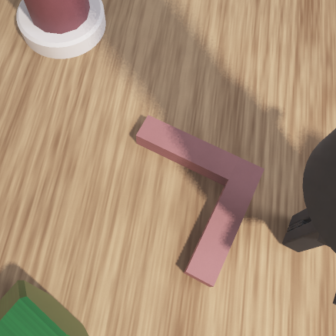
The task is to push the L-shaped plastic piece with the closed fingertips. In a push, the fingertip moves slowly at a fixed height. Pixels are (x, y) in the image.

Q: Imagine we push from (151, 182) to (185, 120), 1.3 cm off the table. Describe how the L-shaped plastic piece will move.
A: It slides, and turns clockwise by about 35° (seen from above).

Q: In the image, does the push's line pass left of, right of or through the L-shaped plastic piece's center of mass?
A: Left of it

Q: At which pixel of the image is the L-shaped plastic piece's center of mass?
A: (206, 186)

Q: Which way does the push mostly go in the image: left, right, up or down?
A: up
